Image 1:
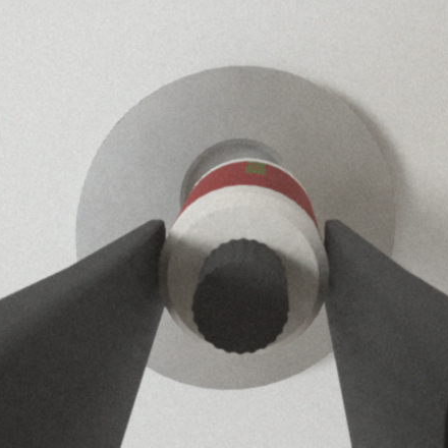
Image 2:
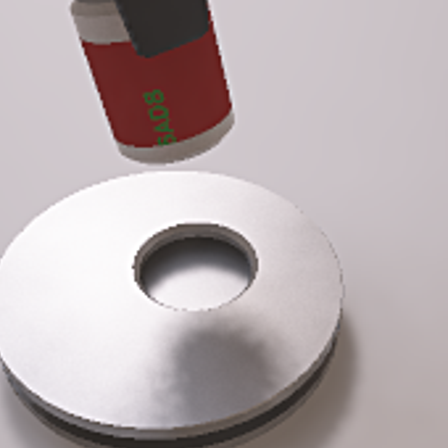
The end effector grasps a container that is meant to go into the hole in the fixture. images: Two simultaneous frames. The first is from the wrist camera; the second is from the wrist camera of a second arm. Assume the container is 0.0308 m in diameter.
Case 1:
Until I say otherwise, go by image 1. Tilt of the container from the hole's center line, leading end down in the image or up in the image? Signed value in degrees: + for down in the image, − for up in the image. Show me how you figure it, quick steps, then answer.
Leading end at [248, 220]
50 mm back along its center line: [240, 308]
If it were straight, that would be at [320, 276]
The difference has a component of 28.8 px down in the image
At about 6.22 px/mm, that's 28.8 / 6.22 = 4.6 mm
Its rear end leans asin(4.6 / 50) = 5° that way, so its leading end points up in the image
So: -5

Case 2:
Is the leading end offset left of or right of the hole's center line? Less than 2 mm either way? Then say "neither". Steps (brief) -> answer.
Leading end at [248, 220], hole at [239, 198]
Gap along the axis ≈ 39.2 mm
Pushed straight in, it lands at [219, 196]
Its miss has a component of 20.4 px left
Scale that way ≈ 3.23 px/mm
Offset = 20.4 / 3.23 = 6.3 mm
So: left

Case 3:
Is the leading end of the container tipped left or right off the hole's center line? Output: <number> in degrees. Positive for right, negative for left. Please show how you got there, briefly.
Leading end at [248, 220]
50 mm back along its center line: [240, 308]
If it were straight, that would be at [320, 276]
The difference has a component of 76.6 px left
At about 6.1 px/mm, that's 76.6 / 6.1 = 12.6 mm
Its rear end leans asin(12.6 / 50) = 15° that way, so its leading end points right
So: 15
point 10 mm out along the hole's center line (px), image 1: [247, 203]
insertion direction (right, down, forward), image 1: [-0.25, -0.06, 0.97]
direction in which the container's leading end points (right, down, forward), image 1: [0.00, -0.15, 0.99]
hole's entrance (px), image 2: [195, 264]
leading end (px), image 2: [178, 138]
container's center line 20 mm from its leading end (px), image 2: [155, 61]
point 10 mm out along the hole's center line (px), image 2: [193, 238]
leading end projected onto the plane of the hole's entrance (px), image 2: [188, 250]

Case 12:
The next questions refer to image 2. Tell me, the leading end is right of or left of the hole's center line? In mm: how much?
left, 1.8 mm

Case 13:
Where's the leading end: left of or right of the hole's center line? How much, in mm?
left, 1.8 mm
